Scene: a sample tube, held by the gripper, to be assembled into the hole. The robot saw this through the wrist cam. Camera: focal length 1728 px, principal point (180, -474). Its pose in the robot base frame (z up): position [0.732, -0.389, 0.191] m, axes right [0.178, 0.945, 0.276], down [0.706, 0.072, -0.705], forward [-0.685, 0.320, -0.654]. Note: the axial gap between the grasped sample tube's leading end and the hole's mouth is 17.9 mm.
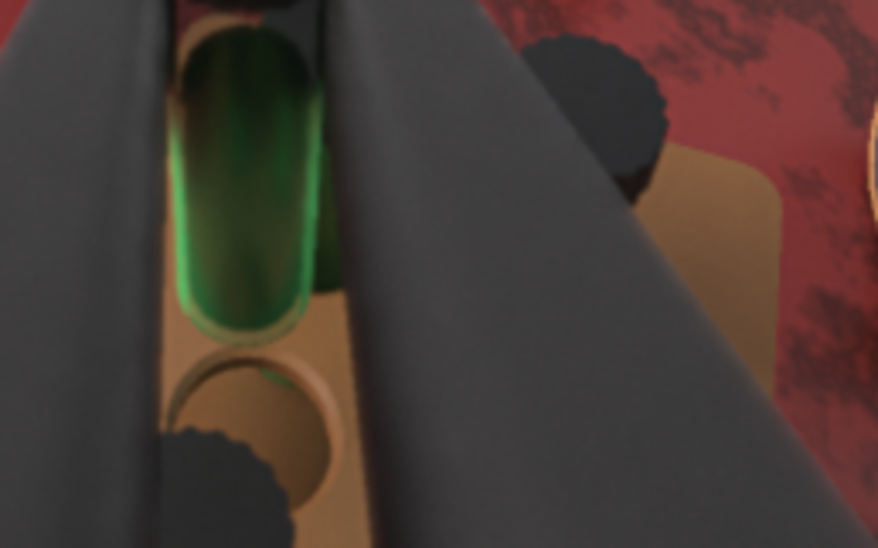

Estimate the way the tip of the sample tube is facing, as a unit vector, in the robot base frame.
[0.13, 0.28, -0.95]
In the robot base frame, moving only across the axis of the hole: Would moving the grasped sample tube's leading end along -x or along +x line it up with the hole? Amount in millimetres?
3.9 mm +x
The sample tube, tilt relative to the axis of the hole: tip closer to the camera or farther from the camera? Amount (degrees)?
1° farther
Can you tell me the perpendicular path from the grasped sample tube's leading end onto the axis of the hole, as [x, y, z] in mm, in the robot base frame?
[3.9, 0.8, 0.7]
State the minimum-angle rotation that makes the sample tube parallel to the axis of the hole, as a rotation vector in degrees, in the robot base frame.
[-3, 0, 0]
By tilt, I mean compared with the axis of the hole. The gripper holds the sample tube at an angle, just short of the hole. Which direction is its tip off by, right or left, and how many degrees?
Right, 3 degrees
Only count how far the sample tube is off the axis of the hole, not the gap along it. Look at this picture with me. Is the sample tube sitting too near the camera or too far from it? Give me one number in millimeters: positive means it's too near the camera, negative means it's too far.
-3.4 mm
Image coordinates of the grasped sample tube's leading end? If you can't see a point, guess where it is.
(244, 286)
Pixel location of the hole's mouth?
(254, 431)
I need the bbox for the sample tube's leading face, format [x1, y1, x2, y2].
[184, 230, 304, 346]
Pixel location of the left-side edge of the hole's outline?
(174, 419)
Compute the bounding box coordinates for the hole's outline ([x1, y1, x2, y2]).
[174, 352, 333, 517]
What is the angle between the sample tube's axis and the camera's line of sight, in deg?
28
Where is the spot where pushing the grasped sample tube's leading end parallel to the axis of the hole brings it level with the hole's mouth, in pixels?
(233, 389)
